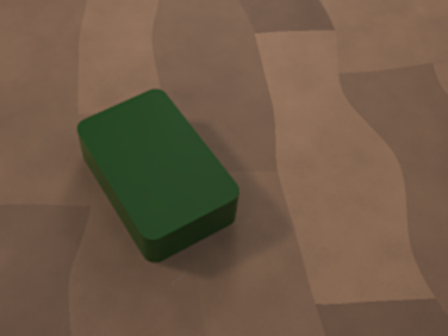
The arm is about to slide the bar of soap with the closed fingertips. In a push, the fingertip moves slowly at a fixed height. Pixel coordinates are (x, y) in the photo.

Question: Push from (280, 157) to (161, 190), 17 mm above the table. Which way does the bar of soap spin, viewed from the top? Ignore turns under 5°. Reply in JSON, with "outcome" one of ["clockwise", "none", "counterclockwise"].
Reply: {"outcome": "clockwise"}
